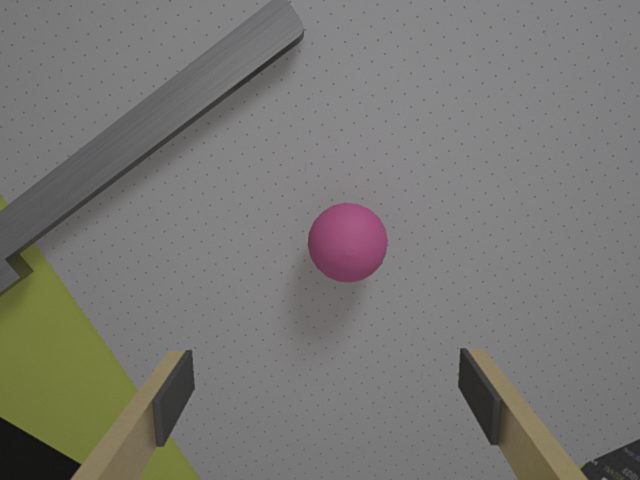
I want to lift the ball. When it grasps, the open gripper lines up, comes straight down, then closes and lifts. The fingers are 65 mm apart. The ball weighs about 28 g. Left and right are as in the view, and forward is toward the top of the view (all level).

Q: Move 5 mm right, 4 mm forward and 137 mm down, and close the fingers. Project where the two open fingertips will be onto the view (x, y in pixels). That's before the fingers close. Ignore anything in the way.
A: [274, 240] and [393, 238]

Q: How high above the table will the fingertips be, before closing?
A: 30 mm

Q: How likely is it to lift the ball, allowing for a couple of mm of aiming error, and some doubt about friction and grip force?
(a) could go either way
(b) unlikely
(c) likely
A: a

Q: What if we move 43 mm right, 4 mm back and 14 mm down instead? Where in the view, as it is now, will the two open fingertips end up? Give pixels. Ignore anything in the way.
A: [362, 357] and [598, 356]

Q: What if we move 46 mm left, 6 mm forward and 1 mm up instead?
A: [1, 348] and [268, 346]
